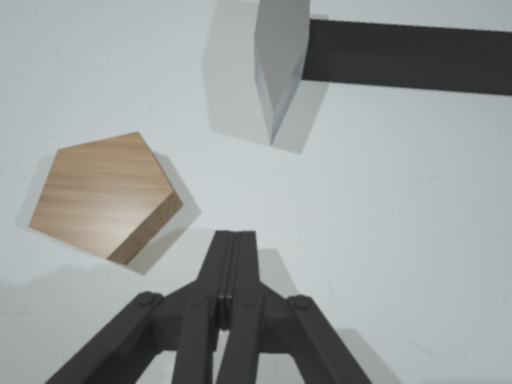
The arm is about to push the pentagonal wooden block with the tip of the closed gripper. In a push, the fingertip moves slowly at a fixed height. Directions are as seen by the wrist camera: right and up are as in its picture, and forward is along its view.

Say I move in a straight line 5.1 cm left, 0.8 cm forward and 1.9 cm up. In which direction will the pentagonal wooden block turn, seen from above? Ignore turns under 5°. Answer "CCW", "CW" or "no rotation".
no rotation

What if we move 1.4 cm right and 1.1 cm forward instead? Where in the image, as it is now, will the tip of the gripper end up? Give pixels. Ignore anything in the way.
(268, 240)

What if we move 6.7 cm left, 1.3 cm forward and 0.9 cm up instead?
(99, 221)
